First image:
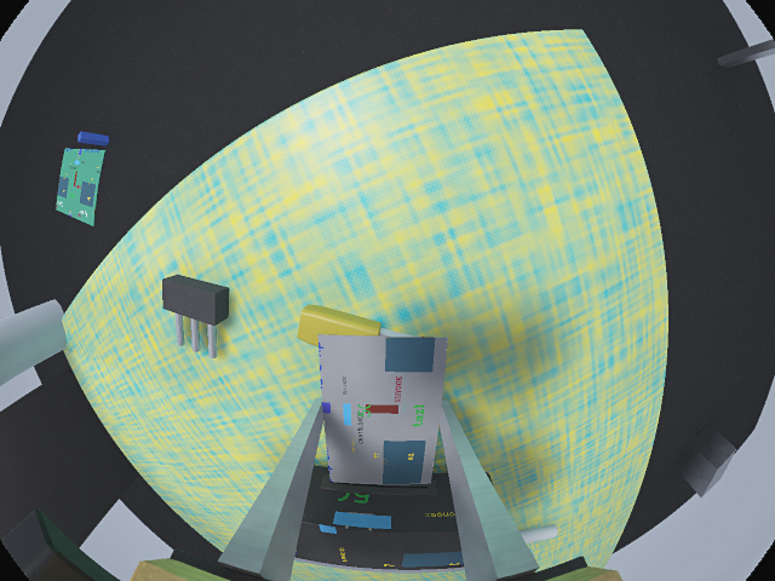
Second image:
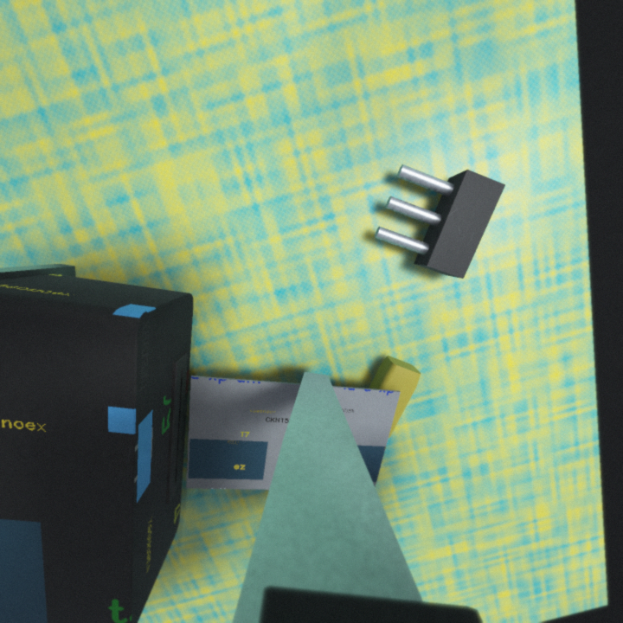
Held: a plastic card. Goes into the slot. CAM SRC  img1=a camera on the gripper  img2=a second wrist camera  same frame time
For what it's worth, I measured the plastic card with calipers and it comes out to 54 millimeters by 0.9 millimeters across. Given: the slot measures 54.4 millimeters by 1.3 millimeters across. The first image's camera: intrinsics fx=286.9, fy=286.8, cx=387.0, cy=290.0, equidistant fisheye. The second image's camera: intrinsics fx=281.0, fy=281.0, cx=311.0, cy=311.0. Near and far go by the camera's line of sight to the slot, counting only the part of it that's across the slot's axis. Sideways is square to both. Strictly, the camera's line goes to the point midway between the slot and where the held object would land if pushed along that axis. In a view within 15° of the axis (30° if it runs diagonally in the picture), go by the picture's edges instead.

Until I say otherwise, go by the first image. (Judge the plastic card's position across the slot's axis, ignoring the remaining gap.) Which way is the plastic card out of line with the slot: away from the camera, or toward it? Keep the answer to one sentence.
It is out of line toward the camera.
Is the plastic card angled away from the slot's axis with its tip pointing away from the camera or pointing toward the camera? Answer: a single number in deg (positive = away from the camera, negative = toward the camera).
-5
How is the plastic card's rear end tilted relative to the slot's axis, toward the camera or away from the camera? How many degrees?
5 degrees away
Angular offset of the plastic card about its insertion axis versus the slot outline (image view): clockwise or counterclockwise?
counterclockwise
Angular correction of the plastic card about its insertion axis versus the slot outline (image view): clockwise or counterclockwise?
clockwise
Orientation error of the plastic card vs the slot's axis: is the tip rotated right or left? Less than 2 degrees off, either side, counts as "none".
none
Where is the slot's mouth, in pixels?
(379, 486)
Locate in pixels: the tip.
(380, 484)
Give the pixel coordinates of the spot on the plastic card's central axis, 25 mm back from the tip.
(381, 451)
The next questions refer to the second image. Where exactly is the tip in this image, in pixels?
(188, 435)
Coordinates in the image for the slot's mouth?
(178, 428)
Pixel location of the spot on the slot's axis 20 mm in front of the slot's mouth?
(227, 434)
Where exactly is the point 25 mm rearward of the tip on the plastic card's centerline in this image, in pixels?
(250, 437)
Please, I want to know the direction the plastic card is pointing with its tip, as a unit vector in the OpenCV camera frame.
[-0.98, -0.11, -0.15]
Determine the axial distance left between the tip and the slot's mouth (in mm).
4.8
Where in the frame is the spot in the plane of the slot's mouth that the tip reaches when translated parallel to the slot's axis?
(176, 434)
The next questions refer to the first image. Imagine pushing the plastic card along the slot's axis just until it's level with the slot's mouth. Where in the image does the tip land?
(380, 489)
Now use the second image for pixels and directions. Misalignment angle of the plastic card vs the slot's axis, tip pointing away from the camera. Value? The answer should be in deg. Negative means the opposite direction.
-4
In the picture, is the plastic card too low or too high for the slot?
It's too low in the picture.
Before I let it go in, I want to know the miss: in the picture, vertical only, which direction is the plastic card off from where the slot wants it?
Down
